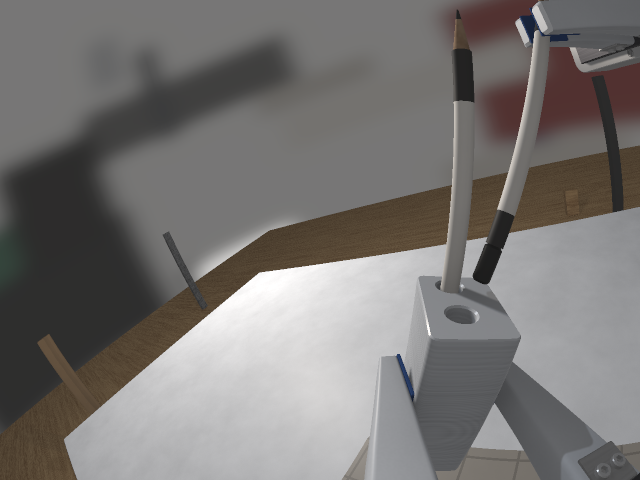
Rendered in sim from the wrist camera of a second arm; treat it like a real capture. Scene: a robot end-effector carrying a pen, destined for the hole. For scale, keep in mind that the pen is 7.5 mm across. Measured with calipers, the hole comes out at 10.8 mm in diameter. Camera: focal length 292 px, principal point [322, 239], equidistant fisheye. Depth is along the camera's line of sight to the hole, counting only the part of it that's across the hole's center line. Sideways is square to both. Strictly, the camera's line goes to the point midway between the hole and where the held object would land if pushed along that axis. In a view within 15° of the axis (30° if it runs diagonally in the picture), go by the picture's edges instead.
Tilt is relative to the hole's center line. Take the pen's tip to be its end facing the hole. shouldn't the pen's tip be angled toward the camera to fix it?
no

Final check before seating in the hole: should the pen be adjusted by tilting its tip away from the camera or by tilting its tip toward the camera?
It should be adjusted by tilting its tip 14° away from the camera.

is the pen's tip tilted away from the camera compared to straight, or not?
no

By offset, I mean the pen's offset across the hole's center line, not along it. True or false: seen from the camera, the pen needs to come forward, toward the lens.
True

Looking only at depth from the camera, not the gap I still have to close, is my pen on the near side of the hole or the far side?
It's on the far side.

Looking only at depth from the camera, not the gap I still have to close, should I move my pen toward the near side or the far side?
Toward the near side.

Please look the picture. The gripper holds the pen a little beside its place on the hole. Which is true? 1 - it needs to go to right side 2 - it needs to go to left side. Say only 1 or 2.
2

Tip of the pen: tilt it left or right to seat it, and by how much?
Right by 13°

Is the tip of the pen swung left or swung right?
It's swung left.

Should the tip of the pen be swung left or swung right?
It should be swung right.
